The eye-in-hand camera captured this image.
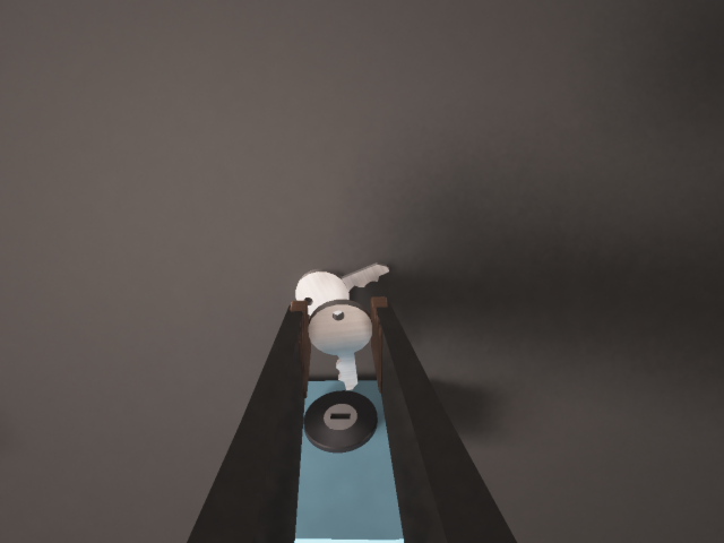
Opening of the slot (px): (340, 416)
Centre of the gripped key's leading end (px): (348, 387)
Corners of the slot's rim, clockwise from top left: (330, 413), (350, 413), (350, 419), (330, 419)
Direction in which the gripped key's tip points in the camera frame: [0.08, 0.86, 0.51]
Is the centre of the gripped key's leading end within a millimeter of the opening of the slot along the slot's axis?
No
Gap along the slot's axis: 14.0 mm
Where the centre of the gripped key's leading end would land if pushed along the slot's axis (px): (350, 415)
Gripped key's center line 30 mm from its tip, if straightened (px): (344, 320)
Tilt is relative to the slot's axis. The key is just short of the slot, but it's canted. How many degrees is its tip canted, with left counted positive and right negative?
-3°
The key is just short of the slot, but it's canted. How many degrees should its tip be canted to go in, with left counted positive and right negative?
+3°
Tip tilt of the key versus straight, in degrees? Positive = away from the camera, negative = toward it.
+5°
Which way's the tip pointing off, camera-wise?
Away from the camera.
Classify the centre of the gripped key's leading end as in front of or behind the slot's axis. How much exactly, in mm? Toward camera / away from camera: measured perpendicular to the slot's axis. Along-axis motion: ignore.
0.0 mm
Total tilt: 6 deg
